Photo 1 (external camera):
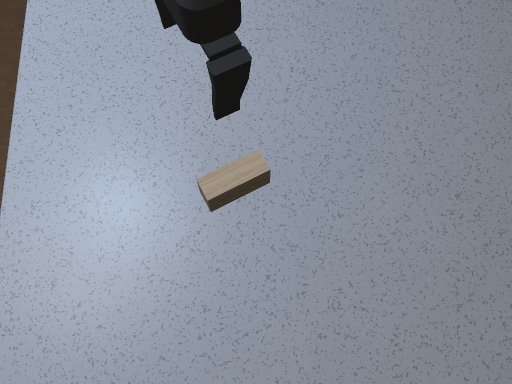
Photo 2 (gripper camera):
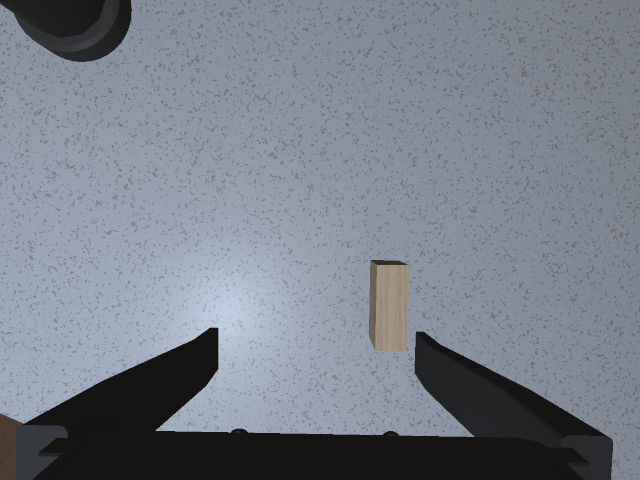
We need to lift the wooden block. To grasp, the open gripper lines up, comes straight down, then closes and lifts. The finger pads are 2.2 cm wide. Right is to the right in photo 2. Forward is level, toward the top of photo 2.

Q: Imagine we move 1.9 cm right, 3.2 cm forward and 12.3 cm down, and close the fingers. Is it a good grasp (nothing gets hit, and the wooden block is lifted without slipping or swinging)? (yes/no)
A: no

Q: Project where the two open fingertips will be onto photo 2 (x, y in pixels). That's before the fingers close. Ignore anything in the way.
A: (283, 258) and (395, 261)

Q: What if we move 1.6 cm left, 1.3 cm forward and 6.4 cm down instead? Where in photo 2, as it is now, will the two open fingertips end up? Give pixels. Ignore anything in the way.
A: (223, 295) and (365, 298)

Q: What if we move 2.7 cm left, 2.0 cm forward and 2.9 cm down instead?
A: (186, 295) and (354, 299)
